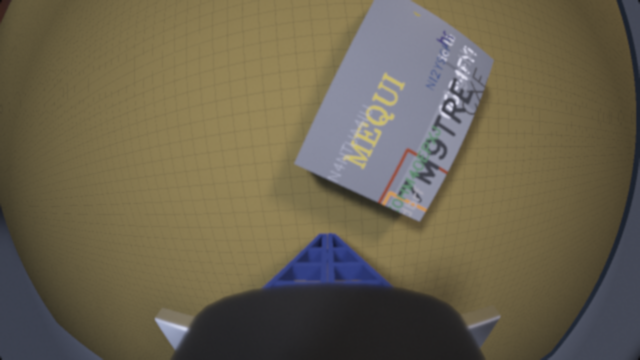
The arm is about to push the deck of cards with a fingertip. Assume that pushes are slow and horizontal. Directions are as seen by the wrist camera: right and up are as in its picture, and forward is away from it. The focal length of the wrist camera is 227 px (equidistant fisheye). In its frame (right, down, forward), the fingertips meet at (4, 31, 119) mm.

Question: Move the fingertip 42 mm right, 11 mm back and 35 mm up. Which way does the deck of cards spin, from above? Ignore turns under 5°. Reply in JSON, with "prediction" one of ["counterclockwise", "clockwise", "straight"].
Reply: {"prediction": "counterclockwise"}
